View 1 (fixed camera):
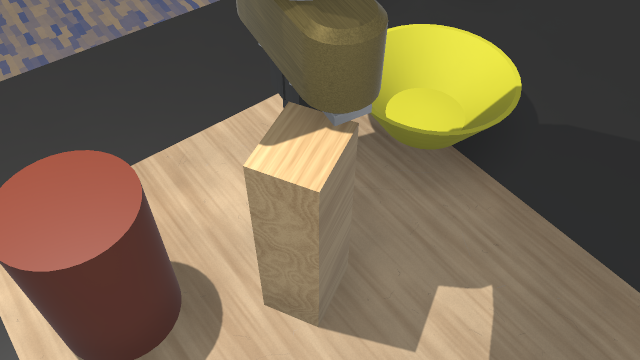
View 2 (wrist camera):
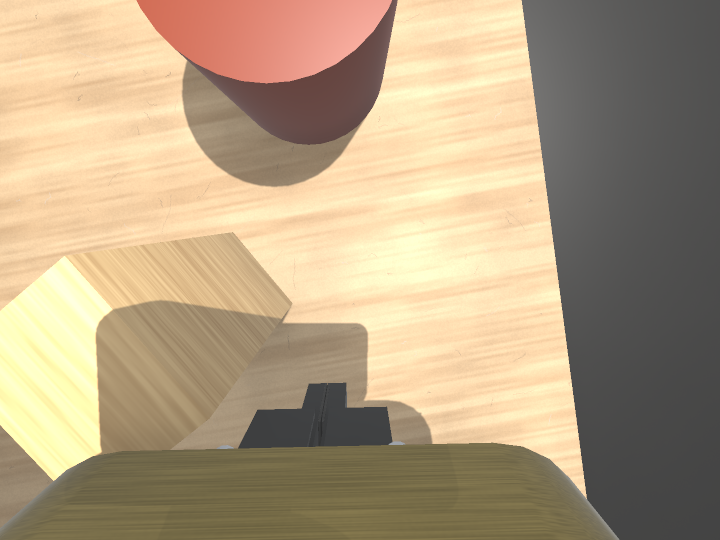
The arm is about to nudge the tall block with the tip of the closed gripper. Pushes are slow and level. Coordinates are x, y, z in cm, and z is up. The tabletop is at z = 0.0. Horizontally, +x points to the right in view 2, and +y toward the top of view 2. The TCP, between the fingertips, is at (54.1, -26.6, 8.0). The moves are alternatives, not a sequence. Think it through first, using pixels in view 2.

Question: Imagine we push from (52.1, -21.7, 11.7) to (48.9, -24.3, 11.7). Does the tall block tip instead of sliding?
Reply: Center of mass: (187, 321)
Path: (222, 273) to (80, 390)
The push is 11.7 cm up, and the edge of the base is 1.7 cm past the center of mass.
Tipping takes table friction over about 0.1, and most tables have more.
Answer: Yes.

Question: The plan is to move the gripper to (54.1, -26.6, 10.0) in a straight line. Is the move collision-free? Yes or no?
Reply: Path of the gripper's tip: (328, 415) to (323, 448)
Height above the table: 8.0 cm to 10.0 cm
Nothing is in the way.
Answer: Yes
